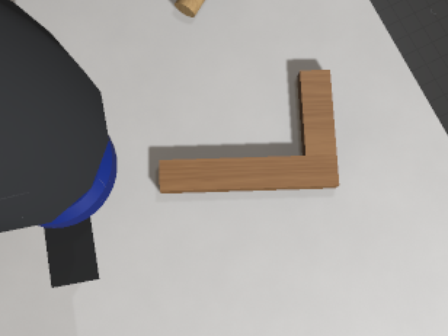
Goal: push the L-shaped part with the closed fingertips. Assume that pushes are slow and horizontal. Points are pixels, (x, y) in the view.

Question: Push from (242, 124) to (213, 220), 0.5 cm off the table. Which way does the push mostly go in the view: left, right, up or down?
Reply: down

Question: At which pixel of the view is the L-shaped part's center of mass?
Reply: (271, 154)

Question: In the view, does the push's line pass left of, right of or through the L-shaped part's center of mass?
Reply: Left of it

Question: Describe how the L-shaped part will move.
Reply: It slides, and turns counterclockwise by about 35° (seen from above).
